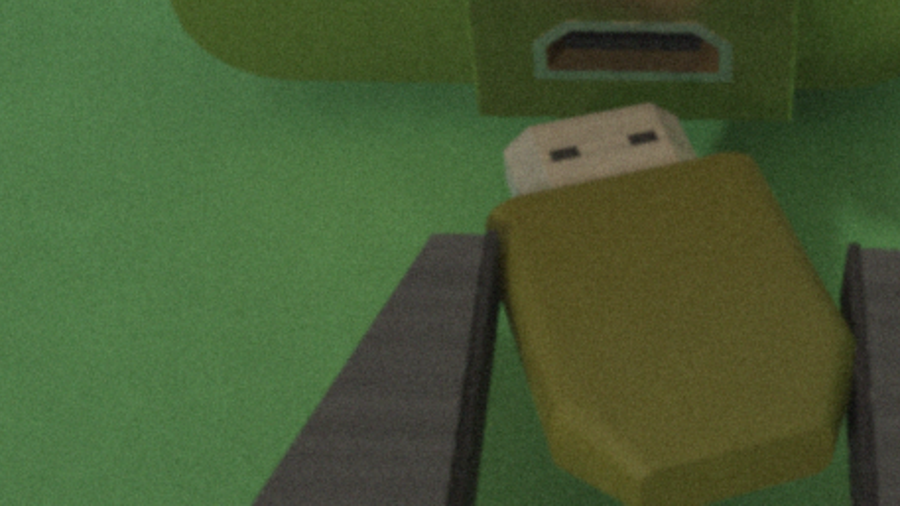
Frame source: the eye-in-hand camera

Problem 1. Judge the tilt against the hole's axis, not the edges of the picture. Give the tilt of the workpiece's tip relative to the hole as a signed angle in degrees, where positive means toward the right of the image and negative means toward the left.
-18°
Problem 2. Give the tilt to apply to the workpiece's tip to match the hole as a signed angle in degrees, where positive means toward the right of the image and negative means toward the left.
+18°
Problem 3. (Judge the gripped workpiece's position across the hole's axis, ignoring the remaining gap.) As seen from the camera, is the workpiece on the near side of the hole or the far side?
far
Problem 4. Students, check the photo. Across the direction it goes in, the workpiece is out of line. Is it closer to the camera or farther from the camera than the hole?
Farther
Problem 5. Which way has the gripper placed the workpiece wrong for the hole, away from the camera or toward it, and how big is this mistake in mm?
Away from the camera, 1.3 mm.
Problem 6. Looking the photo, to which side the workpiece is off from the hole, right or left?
Left
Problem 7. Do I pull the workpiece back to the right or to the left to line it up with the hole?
right
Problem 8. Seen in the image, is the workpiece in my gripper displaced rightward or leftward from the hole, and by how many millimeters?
Leftward, 2.9 mm
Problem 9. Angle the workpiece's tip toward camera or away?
toward
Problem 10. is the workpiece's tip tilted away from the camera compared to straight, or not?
yes
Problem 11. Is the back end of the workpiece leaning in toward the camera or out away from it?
toward
